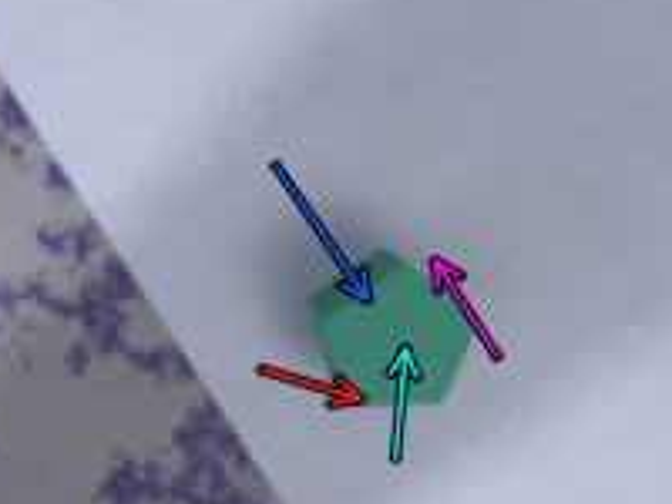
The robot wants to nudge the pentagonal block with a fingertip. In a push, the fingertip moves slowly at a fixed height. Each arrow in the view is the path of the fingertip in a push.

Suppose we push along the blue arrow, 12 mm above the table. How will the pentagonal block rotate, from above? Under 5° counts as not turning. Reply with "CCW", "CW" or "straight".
straight
